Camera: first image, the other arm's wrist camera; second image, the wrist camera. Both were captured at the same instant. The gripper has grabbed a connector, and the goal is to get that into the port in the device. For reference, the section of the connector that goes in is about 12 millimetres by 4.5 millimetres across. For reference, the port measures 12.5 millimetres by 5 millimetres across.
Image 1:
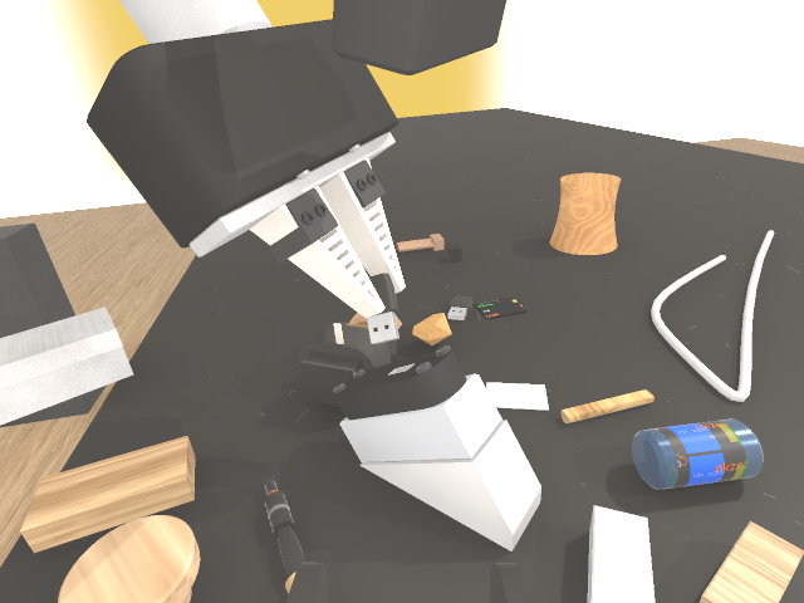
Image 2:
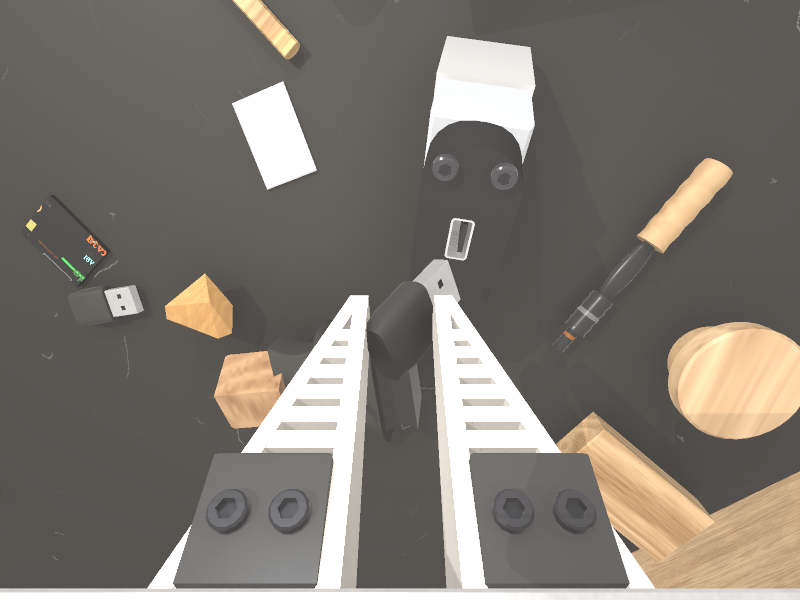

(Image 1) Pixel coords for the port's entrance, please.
[401, 369]
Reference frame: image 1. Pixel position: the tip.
[385, 341]
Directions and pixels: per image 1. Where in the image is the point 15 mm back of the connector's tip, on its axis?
[379, 308]
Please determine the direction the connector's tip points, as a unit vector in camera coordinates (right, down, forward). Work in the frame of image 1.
[0.18, 0.96, -0.20]
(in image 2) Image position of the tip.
[447, 279]
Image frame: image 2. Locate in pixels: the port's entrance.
[459, 240]
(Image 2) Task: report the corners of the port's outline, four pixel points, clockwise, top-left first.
[453, 219], [472, 222], [464, 258], [446, 256]
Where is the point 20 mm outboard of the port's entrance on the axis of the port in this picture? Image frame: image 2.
[453, 292]
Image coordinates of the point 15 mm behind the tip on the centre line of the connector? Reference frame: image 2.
[415, 315]
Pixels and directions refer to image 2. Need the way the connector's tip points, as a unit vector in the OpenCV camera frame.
[0.55, -0.59, 0.58]
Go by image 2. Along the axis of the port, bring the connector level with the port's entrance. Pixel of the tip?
[451, 245]
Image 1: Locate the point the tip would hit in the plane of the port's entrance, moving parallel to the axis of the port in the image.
[400, 368]
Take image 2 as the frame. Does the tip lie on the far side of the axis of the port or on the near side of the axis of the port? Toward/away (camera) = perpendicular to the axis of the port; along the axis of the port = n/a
far side
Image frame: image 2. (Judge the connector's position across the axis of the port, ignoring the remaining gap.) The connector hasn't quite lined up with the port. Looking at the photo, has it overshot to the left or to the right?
It has overshot to the left.
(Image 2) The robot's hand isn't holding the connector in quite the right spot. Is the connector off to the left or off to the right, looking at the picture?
It's off to the left.
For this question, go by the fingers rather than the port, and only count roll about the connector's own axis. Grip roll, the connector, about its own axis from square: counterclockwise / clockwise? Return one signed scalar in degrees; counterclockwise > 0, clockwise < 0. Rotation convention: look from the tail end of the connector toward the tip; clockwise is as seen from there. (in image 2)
24
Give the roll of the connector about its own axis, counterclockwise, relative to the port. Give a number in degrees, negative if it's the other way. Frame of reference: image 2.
29
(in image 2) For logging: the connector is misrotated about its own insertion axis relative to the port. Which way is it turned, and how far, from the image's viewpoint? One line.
counterclockwise 29 degrees
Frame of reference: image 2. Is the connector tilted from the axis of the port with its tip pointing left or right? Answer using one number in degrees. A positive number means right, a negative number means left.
24
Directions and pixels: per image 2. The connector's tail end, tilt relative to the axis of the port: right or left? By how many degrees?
left, 24 degrees
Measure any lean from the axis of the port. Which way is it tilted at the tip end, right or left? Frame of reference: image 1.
left
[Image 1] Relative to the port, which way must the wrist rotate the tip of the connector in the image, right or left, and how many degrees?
Right, 18 degrees
